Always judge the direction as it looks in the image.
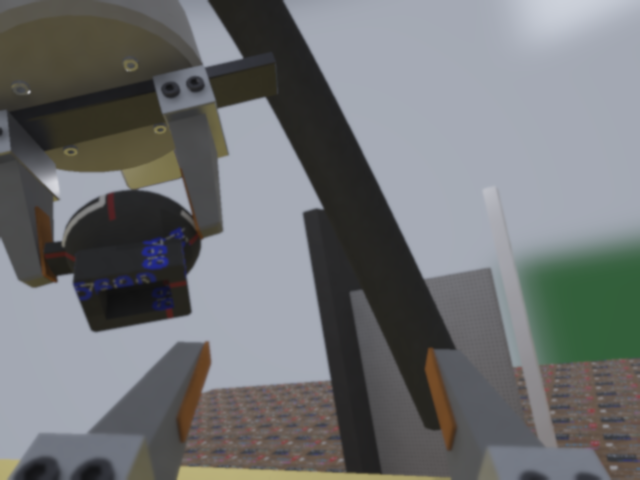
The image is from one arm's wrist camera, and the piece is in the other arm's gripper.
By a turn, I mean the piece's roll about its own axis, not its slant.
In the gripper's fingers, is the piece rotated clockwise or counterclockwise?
clockwise
